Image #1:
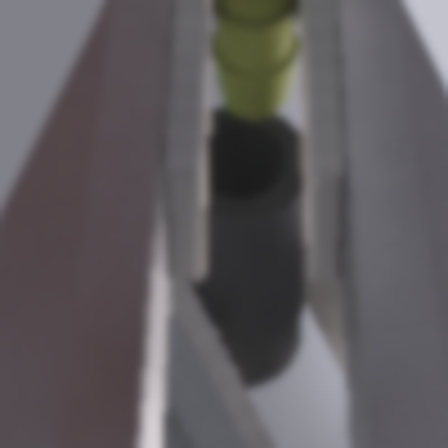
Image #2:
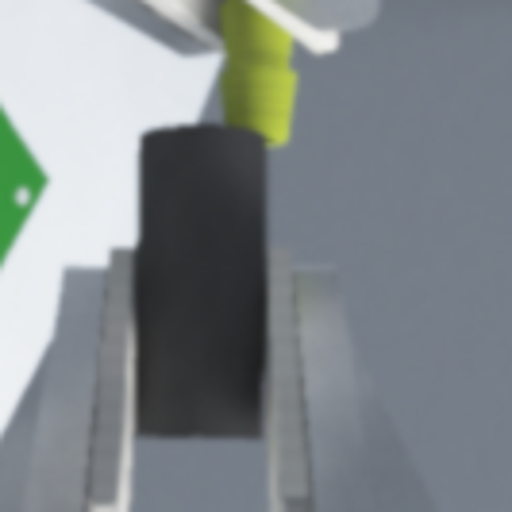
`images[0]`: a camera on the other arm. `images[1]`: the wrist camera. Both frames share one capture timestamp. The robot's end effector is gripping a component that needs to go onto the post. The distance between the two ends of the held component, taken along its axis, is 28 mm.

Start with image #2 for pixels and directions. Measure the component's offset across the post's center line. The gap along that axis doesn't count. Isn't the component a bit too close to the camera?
Yes
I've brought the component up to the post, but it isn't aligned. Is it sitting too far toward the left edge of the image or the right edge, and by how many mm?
The left edge, 5.0 mm
